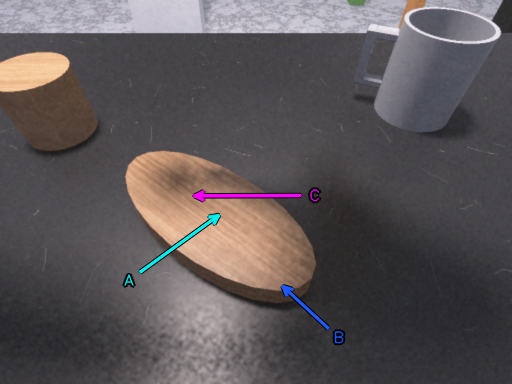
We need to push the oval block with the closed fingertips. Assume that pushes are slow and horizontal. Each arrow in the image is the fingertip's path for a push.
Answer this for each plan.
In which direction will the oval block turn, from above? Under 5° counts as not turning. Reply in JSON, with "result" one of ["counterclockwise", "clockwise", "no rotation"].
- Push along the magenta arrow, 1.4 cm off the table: {"result": "counterclockwise"}
